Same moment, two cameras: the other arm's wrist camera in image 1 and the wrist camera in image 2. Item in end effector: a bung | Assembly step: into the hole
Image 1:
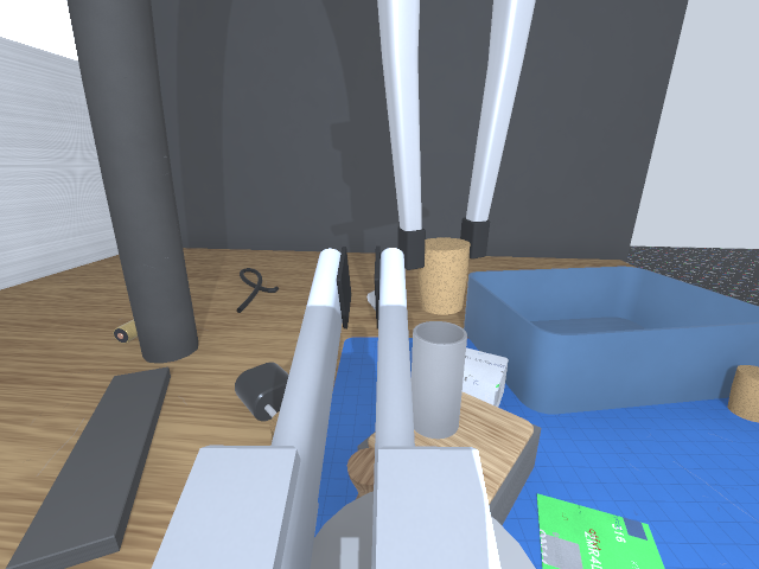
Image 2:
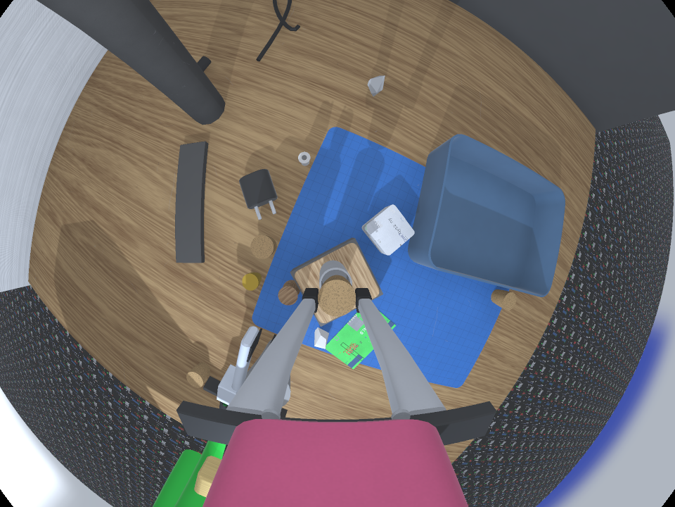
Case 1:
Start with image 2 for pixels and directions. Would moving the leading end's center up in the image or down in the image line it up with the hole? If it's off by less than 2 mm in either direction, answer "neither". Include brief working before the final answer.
Leading end at (336, 287), hole at (335, 284)
Gap along the axis ≈ 15.4 mm
Pushed straight in, it lands at (335, 284)
Its miss has a component of 0.0 px down in the image
Scale that way ≈ 1.1 px/mm
Offset = 0.0 / 1.1 = 0.0 mm
Answer: neither
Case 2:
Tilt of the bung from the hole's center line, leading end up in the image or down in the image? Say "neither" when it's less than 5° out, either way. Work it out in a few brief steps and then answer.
Leading end at (336, 287)
30 mm back along its center line: (336, 296)
If it were straight, that would be at (339, 296)
The difference has a component of 0.3 px down in the image
At about 1.35 px/mm, that's 0.3 / 1.35 = 0.2 mm
Its back end leans asin(0.2 / 30) = 0° that way
Answer: neither
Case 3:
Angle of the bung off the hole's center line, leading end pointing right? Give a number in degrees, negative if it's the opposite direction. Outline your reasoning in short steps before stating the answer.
Leading end at (336, 287)
30 mm back along its center line: (336, 296)
If it were straight, that would be at (339, 296)
The difference has a component of 2.6 px left
At about 1.4 px/mm, that's 2.6 / 1.4 = 1.9 mm
Its back end leans asin(1.9 / 30) = 4° that way, so its leading end points right
Answer: 4
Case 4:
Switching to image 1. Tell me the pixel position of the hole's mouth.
(439, 332)
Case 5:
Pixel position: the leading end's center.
(441, 306)
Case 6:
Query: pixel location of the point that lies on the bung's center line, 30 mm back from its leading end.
(442, 252)
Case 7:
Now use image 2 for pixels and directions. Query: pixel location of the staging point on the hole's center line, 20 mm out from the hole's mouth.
(337, 288)
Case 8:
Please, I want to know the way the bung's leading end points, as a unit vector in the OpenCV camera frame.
[0.00, -0.09, 1.00]
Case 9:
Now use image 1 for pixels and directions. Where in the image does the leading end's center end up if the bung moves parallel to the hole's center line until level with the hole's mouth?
(440, 332)
